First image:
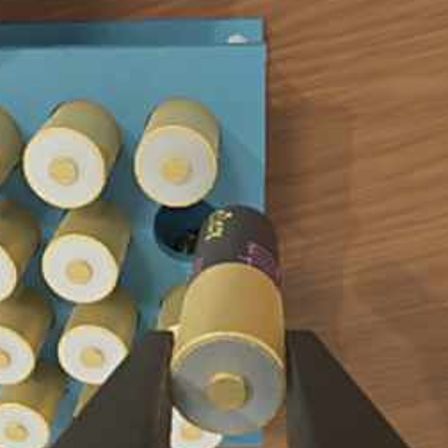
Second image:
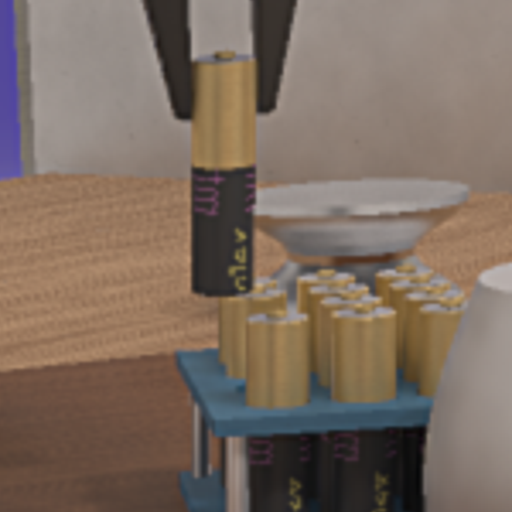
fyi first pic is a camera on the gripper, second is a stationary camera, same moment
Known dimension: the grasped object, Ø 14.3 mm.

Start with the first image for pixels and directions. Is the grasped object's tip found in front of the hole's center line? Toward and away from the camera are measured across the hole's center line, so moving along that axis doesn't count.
Yes

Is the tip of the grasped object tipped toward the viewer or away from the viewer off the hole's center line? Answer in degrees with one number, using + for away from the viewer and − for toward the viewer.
4

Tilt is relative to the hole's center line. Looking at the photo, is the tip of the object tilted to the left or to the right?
To the right.

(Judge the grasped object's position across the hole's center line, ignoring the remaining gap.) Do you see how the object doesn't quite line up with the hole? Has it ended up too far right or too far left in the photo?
It's ended up too far right.

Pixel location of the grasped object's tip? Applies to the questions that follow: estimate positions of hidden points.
(238, 243)

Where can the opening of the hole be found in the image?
(188, 230)

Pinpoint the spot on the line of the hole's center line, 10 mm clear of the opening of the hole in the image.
(184, 250)

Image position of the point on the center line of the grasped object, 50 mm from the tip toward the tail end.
(227, 387)

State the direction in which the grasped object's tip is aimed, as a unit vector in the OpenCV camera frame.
[0.04, -0.50, 0.87]

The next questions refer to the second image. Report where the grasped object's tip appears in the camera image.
(222, 291)

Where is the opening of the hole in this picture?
(266, 387)

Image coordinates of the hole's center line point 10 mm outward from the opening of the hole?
(266, 343)

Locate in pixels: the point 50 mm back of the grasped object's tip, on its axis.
(224, 58)

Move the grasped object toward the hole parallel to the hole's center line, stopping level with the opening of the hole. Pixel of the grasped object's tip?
(223, 395)

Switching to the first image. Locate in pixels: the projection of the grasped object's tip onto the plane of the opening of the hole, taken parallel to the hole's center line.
(239, 196)
